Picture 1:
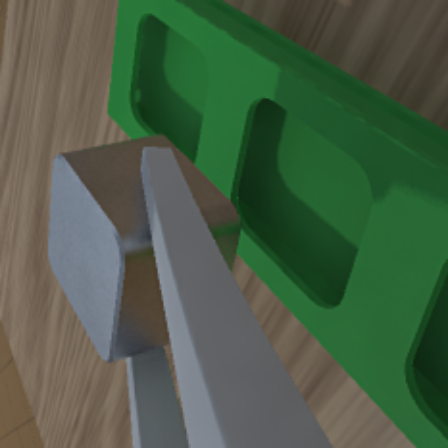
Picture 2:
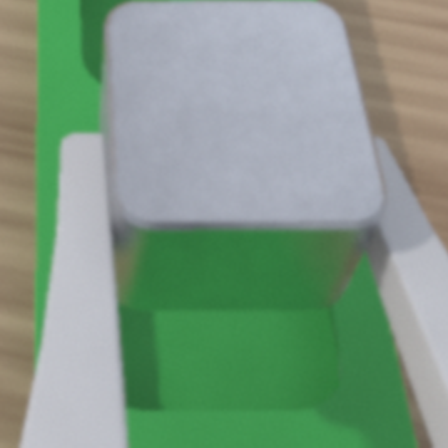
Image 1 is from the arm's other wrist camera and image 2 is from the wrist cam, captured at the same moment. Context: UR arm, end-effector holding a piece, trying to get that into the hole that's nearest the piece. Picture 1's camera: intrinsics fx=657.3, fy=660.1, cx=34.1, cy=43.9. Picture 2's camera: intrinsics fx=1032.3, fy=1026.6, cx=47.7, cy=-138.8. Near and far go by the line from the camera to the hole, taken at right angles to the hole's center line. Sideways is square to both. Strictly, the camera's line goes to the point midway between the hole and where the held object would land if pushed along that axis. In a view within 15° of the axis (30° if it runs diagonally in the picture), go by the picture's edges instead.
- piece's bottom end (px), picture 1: [187, 226]
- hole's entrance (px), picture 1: [291, 199]
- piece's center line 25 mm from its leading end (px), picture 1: [82, 254]
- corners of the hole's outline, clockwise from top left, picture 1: [252, 86], [381, 178], [334, 324], [226, 213]
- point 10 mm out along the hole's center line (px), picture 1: [255, 208]
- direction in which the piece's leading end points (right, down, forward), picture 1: [0.93, -0.12, 0.35]
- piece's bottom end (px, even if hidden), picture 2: [214, 197]
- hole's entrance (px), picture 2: [206, 280]
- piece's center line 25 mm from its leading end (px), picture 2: [236, 104]
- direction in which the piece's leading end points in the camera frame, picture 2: [0.01, 0.69, 0.72]
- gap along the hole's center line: 26.6 mm
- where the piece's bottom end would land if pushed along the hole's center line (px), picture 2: [195, 272]
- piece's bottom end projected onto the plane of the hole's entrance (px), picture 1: [286, 201]
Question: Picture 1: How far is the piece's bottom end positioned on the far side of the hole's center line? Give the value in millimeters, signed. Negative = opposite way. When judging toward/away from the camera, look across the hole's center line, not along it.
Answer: 2.0
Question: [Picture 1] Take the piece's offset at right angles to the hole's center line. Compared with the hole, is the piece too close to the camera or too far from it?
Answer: Too far
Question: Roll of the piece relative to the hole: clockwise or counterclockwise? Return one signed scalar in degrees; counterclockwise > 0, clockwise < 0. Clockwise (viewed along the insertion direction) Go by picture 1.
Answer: 0
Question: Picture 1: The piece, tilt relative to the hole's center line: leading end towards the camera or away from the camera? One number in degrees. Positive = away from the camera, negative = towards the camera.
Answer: 0
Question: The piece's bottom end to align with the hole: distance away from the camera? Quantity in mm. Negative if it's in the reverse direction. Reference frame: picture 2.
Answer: -0.5
